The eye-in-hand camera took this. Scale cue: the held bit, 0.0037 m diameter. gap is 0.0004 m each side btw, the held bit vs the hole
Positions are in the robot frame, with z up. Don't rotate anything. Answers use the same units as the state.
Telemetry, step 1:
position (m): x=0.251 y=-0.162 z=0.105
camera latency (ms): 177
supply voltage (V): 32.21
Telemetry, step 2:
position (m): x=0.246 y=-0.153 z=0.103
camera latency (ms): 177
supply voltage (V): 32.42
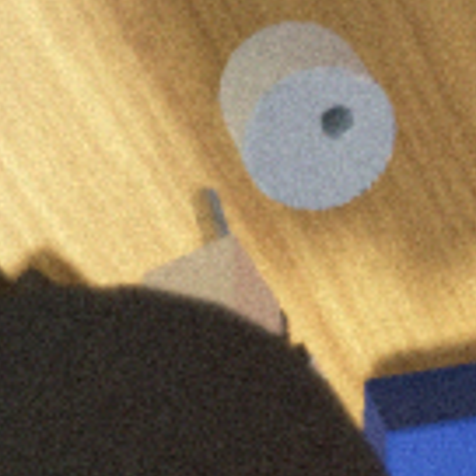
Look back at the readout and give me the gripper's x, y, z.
x=0.246 y=-0.153 z=0.103

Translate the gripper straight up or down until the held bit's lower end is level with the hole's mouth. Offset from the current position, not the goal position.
x=0.000 y=0.000 z=-0.001

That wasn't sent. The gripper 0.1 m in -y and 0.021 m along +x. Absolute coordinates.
x=0.267 y=-0.253 z=0.103

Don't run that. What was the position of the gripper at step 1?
x=0.251 y=-0.162 z=0.105
